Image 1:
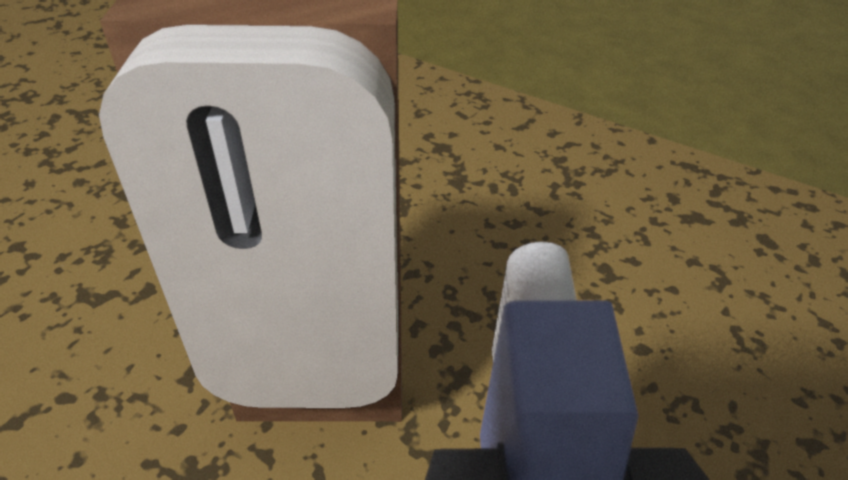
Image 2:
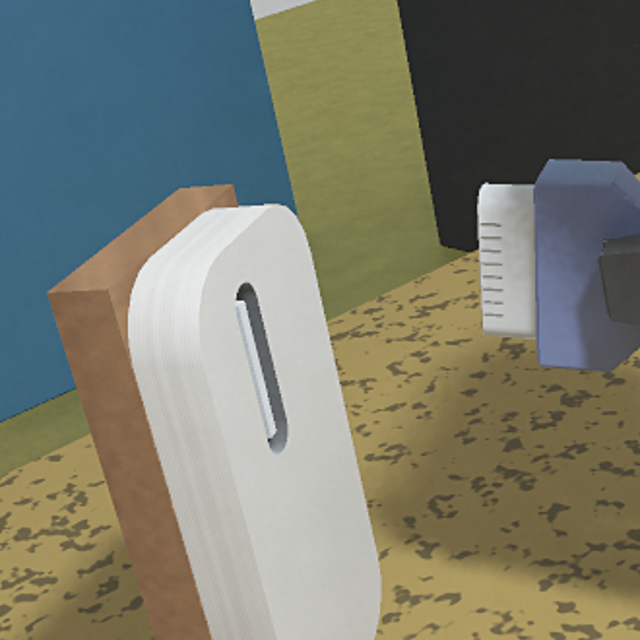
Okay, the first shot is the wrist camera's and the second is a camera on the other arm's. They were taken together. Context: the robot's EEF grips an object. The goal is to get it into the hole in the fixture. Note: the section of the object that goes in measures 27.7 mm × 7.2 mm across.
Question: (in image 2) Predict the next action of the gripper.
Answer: Swing the object's tail end 6° up in the image and 3° towards the camera, pivoting on its leading end. Move the object 15.8 mm down in the image and 41.1 mm towards the camera. Then slide it straight in.
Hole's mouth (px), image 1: [227, 184]
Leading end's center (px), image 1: [526, 307]
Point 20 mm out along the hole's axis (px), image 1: [194, 277]
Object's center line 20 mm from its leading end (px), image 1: [545, 456]
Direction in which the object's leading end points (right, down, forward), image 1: [-0.01, -0.77, 0.64]
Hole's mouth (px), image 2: [262, 370]
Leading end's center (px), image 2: [484, 261]
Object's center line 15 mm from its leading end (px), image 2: [570, 266]
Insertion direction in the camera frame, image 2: [-0.94, 0.02, 0.34]
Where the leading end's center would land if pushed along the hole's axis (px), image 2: [358, 268]
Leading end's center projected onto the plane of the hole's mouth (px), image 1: [508, 195]
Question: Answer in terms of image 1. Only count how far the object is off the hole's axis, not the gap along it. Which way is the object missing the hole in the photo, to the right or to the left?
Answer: It's missing it to the right.
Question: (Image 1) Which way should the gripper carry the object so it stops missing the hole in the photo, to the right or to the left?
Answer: It should carry it to the left.
